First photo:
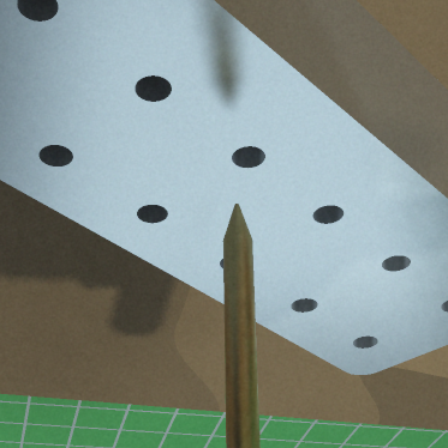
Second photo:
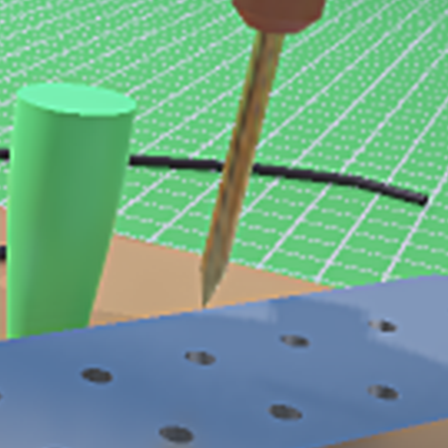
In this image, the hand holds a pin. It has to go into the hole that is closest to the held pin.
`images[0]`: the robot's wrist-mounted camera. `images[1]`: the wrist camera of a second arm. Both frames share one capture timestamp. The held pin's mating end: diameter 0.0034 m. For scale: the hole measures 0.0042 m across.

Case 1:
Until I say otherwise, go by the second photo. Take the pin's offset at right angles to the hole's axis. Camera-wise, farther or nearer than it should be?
Nearer
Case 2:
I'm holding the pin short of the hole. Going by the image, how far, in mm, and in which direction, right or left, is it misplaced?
1 mm, left
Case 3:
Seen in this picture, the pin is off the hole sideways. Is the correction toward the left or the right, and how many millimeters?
Toward the right, 1 mm
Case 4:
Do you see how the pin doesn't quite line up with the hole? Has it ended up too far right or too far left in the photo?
It's ended up too far left.
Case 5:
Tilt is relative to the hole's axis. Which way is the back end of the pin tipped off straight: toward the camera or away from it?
The back end is tipped toward the camera.
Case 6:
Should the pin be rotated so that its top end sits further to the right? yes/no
no
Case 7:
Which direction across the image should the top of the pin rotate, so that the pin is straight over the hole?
Left
